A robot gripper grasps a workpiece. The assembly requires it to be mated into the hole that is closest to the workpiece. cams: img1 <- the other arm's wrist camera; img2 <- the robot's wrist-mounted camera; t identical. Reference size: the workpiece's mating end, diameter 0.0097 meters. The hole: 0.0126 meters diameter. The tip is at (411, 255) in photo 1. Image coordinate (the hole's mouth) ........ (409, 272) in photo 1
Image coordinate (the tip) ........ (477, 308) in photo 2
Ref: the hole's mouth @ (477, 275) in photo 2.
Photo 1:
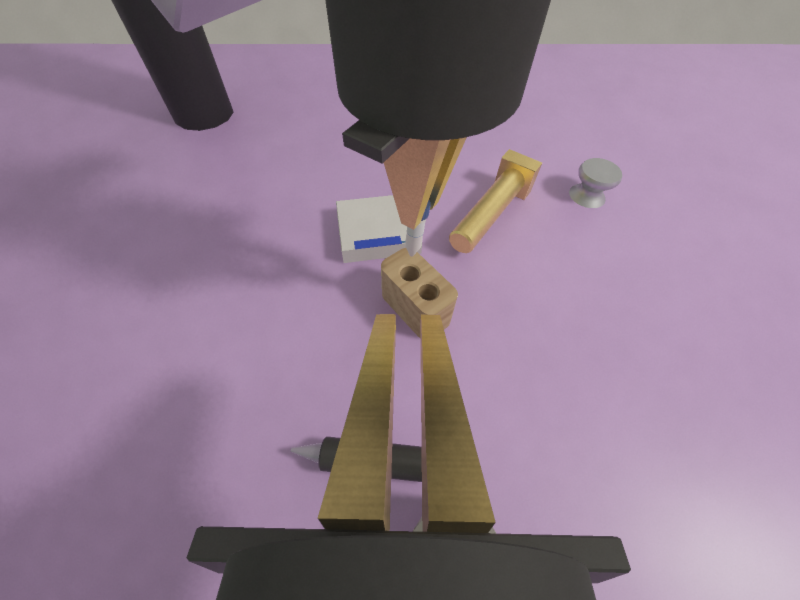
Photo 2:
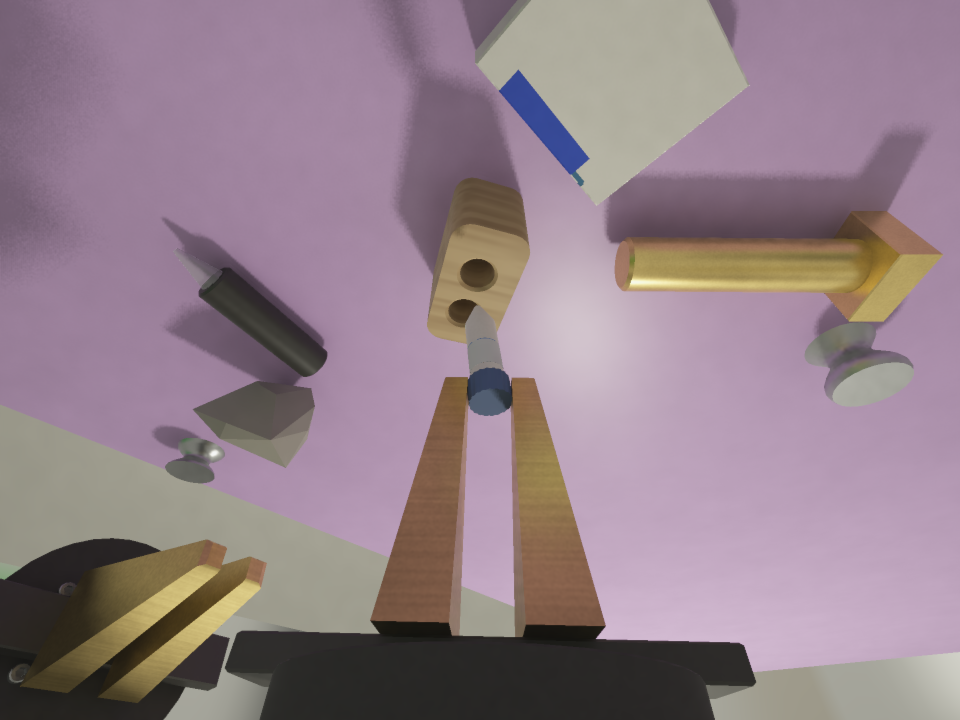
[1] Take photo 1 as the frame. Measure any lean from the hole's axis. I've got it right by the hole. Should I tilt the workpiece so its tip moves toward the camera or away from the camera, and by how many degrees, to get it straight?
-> Tip away from the camera, 4.6°
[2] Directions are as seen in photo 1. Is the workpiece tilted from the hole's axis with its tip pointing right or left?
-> Left
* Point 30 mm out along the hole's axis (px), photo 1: (411, 241)
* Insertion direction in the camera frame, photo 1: [-0.02, 0.54, 0.84]
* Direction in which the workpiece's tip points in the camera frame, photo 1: [-0.08, 0.60, 0.80]
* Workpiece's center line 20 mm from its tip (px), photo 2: (483, 350)
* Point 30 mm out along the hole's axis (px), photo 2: (476, 332)
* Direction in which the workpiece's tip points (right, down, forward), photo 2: [-0.09, -0.72, 0.68]
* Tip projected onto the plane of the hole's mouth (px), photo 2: (478, 276)
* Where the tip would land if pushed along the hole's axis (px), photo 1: (410, 272)
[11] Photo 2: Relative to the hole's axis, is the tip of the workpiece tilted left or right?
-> Left
